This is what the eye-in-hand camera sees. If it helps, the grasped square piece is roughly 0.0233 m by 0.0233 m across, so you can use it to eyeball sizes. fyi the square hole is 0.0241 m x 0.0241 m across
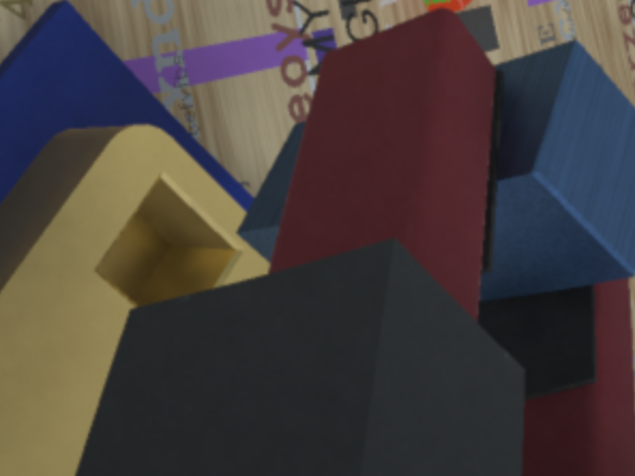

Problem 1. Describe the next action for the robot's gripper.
Tilt the grasped square piece's rear end 8° toward the bottom of the picture, pivoting on its tip. Shift the grasped square piece 9 mm toward the bottom of the picture and 7 mm further from the camera. Then guide it straight in.
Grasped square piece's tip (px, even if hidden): (311,221)
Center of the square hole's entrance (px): (172,260)
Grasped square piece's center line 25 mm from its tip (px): (422,199)
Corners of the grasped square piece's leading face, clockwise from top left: (293,129), (378,210), (331,314), (237,233)
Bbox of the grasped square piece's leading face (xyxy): [237, 129, 378, 314]
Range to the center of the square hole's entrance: 23.3 cm
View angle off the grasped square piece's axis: 42°
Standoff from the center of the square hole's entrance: 52 mm
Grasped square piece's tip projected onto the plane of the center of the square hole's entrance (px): (143,215)
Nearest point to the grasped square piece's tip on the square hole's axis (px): (344,273)
